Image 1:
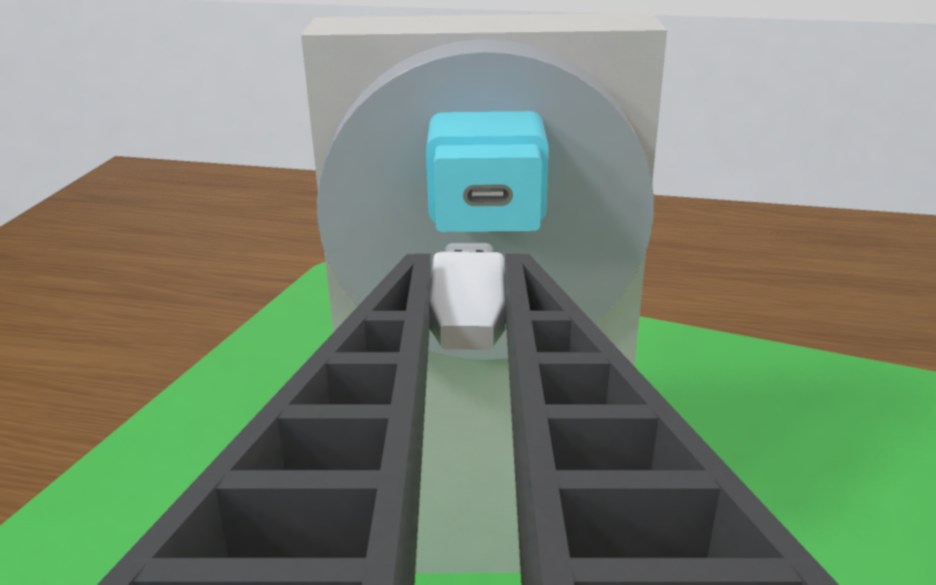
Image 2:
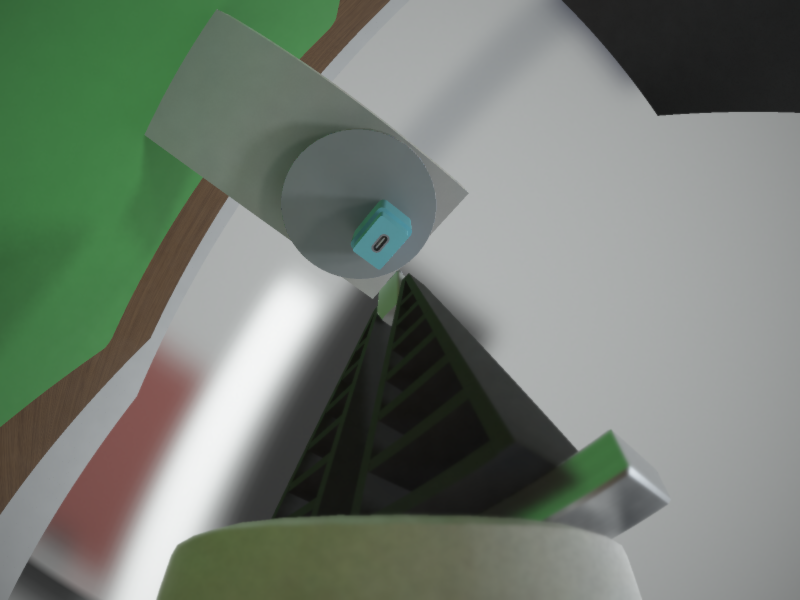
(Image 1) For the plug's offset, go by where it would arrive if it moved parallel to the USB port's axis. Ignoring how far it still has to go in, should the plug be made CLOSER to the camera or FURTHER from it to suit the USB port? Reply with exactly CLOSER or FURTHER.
FURTHER
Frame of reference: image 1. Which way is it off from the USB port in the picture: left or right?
Left
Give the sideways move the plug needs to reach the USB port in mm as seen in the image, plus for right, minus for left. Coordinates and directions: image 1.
+4 mm
